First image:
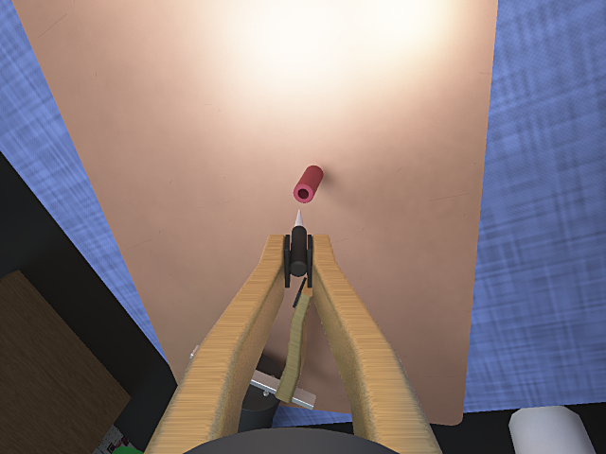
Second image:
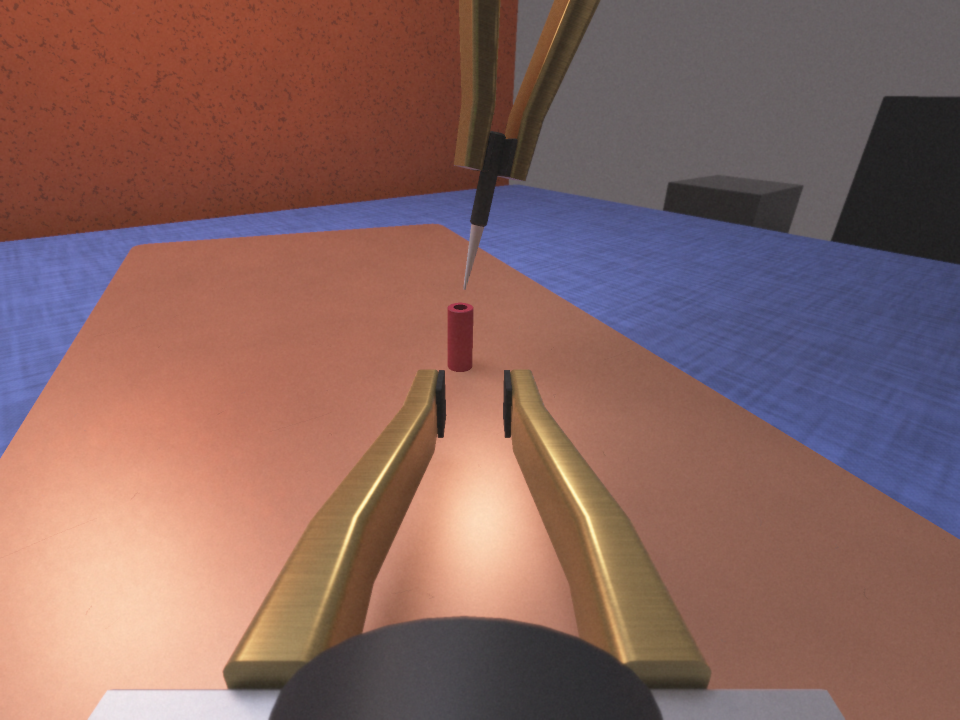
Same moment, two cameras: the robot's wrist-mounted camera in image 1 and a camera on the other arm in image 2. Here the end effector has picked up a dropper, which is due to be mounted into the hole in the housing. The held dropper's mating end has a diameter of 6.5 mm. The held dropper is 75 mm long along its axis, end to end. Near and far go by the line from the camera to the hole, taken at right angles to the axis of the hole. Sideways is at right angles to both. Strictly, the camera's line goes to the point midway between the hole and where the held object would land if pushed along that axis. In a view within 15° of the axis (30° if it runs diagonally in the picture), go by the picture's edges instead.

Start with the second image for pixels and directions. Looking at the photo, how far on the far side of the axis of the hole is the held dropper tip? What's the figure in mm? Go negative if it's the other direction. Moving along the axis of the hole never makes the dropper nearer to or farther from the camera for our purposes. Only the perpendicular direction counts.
-5.8

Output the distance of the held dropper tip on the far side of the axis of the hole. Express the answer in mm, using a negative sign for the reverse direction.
-5.8

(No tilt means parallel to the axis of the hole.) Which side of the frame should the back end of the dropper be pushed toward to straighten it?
Left

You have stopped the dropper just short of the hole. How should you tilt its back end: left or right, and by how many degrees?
Left, 11°

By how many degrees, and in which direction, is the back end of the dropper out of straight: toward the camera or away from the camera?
9°, away from the camera
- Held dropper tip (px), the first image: [299, 210]
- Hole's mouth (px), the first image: [303, 193]
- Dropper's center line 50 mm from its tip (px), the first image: [298, 245]
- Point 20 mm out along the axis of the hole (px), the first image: [296, 207]
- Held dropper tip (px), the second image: [464, 289]
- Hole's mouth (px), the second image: [460, 307]
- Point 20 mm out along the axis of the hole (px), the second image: [460, 270]
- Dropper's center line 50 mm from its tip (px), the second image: [485, 188]
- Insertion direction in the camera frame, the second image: [-0.03, 0.88, 0.47]
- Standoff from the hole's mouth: 12.1 mm
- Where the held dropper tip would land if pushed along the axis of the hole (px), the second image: [464, 311]
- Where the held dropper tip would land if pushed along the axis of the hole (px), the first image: [303, 202]

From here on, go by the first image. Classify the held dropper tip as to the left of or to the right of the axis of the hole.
Right

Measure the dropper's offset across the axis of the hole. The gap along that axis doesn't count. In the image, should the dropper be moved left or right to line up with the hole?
Left
